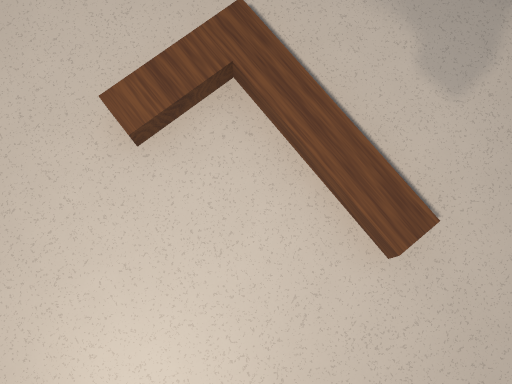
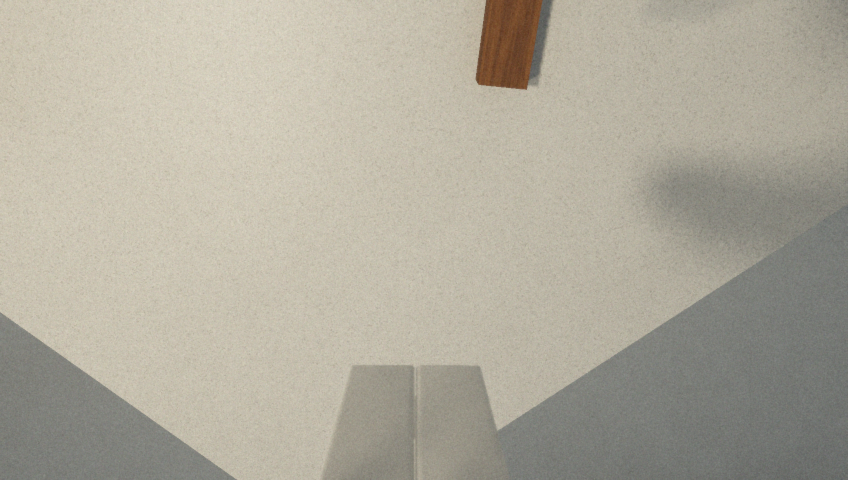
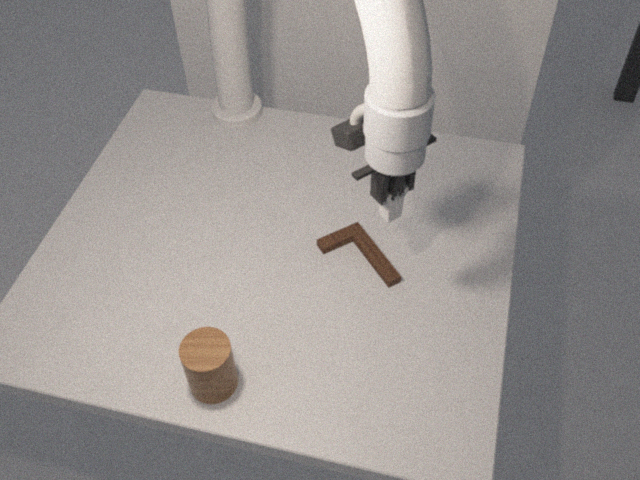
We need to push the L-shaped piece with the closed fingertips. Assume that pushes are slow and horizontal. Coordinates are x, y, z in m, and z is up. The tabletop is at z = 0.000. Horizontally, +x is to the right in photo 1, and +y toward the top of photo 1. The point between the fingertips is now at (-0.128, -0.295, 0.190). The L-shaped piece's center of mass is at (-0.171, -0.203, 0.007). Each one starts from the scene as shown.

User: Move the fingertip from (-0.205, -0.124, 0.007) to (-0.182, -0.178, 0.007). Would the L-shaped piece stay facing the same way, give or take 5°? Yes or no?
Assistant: Yes

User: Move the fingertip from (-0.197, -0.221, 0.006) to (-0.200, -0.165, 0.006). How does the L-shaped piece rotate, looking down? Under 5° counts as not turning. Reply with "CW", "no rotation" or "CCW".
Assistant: CW

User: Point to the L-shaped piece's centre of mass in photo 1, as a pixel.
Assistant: (269, 113)

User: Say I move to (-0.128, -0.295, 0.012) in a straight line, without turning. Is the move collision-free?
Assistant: Yes

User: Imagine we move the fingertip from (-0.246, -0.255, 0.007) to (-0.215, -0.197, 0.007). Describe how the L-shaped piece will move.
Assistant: It slides, and turns clockwise by about 20° (seen from above).

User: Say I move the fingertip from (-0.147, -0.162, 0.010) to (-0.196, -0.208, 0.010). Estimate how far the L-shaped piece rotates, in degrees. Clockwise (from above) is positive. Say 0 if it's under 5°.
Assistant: -38

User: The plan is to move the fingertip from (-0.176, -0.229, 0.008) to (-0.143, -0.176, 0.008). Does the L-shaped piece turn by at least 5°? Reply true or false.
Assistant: true

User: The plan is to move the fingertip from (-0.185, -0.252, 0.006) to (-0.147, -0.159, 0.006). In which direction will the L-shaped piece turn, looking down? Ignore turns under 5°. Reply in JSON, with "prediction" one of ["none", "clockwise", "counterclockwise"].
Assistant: {"prediction": "counterclockwise"}

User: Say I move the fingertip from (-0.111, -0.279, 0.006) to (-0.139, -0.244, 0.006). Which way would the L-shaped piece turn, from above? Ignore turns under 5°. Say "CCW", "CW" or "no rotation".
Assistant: no rotation

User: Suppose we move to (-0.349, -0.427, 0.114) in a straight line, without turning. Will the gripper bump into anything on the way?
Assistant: No

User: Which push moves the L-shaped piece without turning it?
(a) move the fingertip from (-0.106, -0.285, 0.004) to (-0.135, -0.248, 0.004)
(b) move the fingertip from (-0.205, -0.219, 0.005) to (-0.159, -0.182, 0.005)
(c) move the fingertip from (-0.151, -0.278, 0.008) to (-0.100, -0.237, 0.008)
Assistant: (a)

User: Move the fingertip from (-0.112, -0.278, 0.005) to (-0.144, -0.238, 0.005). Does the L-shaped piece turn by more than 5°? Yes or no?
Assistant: No
